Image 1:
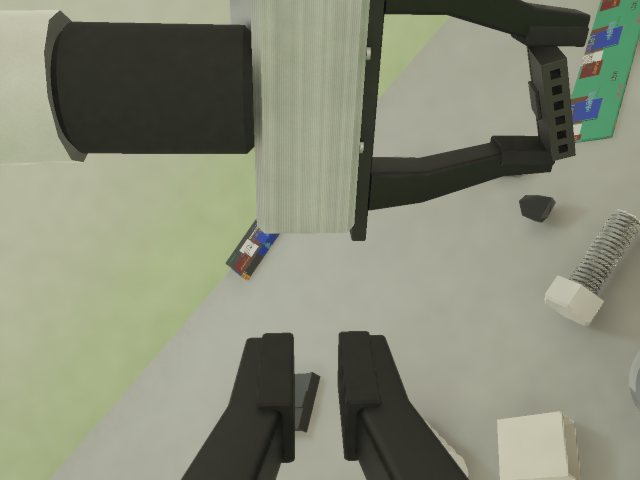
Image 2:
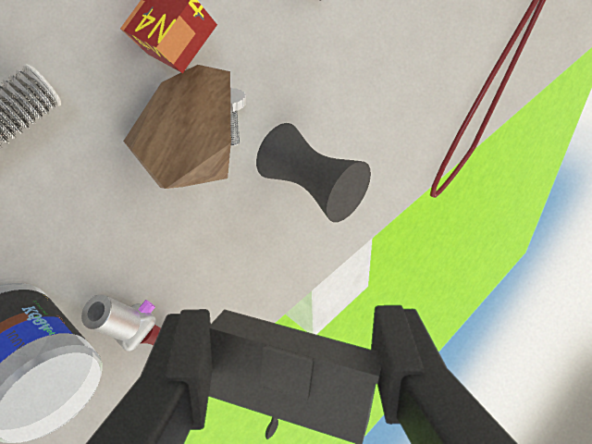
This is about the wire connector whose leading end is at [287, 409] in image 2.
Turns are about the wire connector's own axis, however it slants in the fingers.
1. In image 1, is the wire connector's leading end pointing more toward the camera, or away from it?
toward

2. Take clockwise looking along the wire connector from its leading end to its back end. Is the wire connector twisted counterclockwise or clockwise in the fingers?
counterclockwise

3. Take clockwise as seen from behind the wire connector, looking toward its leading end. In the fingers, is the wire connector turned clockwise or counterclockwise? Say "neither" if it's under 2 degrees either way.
clockwise

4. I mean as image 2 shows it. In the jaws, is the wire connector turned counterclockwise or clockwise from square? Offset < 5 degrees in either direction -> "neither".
clockwise
